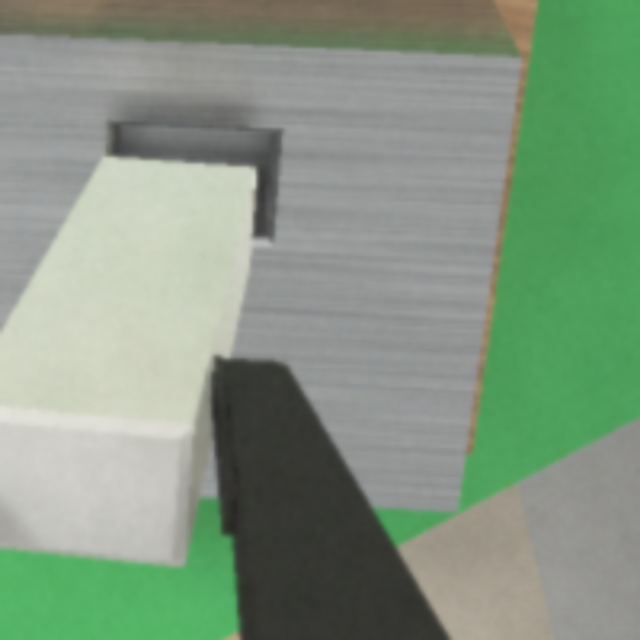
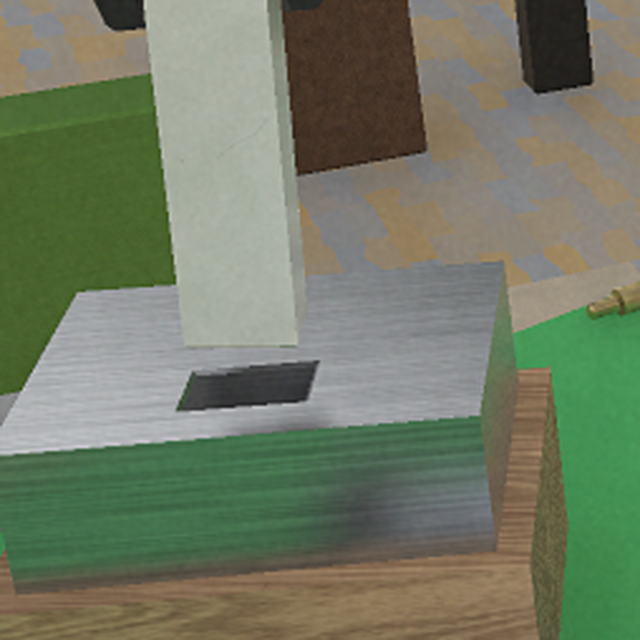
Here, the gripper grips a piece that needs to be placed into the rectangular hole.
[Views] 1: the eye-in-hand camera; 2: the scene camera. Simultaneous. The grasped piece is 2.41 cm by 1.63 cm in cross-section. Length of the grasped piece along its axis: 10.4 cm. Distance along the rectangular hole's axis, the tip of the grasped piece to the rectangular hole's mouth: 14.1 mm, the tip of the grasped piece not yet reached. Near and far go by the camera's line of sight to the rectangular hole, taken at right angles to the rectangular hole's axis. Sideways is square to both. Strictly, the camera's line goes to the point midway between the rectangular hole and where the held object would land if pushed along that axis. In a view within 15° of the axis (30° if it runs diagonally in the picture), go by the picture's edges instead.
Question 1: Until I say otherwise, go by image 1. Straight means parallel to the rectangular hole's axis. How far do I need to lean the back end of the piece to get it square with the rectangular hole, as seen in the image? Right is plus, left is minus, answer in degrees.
5°
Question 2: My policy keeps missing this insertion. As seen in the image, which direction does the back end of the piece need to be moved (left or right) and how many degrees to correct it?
Right, 5 degrees
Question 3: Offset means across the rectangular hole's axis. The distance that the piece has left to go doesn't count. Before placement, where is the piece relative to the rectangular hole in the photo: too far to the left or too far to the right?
It's too far to the left.
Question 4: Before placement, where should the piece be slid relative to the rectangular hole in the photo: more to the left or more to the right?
It should be slid more to the right.
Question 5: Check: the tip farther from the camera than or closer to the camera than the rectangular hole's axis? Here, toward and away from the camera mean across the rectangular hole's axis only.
Closer
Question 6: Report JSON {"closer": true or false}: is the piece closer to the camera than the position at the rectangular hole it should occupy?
{"closer": true}
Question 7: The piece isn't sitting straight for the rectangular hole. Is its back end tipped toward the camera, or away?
Toward
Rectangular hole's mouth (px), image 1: [191, 184]
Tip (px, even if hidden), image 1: [177, 209]
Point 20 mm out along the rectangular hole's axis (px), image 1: [188, 230]
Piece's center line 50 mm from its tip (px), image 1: [137, 315]
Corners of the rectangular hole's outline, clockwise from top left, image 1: [112, 126], [276, 134], [268, 241], [109, 232]
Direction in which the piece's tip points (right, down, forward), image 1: [0.16, -0.36, 0.92]
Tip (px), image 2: [247, 331]
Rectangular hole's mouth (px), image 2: [249, 385]
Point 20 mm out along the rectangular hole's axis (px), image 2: [235, 307]
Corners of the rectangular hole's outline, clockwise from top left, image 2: [196, 372], [315, 362], [303, 400], [180, 410]
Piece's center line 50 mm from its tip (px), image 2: [227, 133]
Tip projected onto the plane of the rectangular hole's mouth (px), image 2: [257, 387]
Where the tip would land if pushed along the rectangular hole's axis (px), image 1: [180, 178]
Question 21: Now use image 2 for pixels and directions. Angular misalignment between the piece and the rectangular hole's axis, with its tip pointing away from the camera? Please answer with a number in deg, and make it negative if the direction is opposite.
6
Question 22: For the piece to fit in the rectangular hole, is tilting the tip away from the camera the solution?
No
